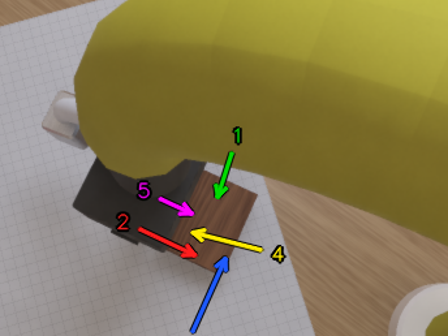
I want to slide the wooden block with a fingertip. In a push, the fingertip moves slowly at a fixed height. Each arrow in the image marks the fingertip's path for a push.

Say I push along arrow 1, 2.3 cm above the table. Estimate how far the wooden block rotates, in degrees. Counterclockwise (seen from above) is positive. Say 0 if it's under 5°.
0

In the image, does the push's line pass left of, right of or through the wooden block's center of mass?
Through it

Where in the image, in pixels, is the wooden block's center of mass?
[209, 222]

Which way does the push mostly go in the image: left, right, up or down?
down

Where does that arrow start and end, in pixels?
From [231, 153] to [217, 196]
